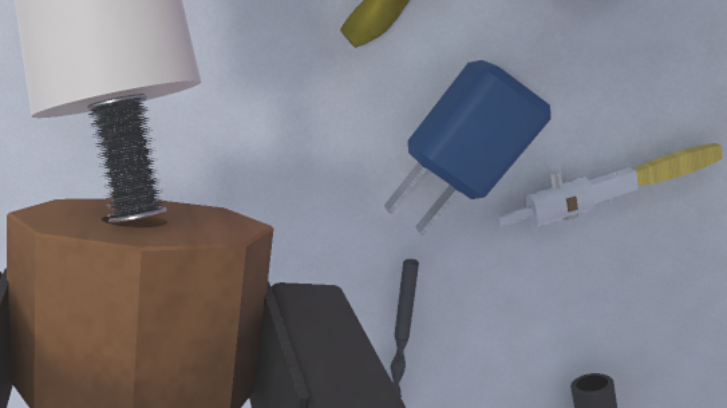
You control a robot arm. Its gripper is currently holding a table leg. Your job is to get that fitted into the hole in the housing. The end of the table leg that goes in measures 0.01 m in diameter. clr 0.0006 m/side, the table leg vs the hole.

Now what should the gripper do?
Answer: Swing the table leg's rear end 14° to the right and 7° nearer to the camera, pivoting on its leading end. Shift the table leg 1 mm to the left and 5 mm further from the camera. Then push it straight in.

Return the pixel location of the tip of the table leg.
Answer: [138, 217]

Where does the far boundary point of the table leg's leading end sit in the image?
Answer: [139, 216]

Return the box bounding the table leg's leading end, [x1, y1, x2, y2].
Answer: [109, 211, 167, 223]

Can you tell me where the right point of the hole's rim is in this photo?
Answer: [167, 222]

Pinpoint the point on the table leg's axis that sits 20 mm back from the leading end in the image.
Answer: [114, 91]

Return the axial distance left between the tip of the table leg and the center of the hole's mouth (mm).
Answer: 1

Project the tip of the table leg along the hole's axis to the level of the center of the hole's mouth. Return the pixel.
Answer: [138, 226]

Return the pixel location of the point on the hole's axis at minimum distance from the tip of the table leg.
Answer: [134, 212]

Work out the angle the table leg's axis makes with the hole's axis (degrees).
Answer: 16
